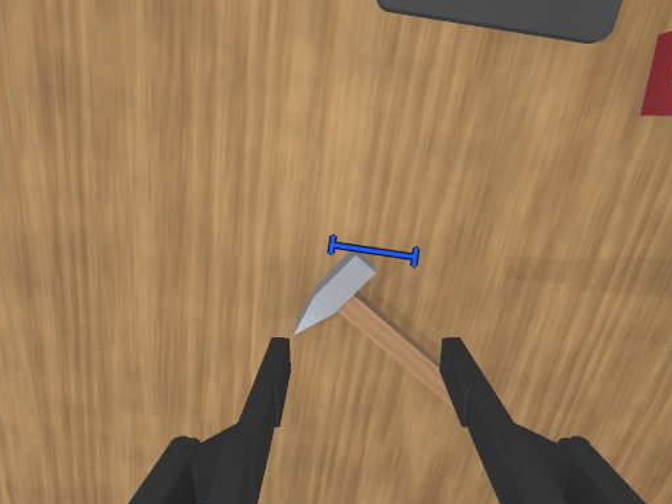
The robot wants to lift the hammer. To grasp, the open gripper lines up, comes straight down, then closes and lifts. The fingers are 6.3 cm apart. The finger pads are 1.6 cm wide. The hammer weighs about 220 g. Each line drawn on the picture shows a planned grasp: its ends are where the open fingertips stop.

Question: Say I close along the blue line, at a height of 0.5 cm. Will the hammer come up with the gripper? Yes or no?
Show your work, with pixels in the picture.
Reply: Open fingertips: (332, 244) and (415, 257)
Way in: clear.
The fingers overlap it by 1.5 cm from their tips.
They meet a corner or a slope.
That's too steep for friction to hold.
Answer: No
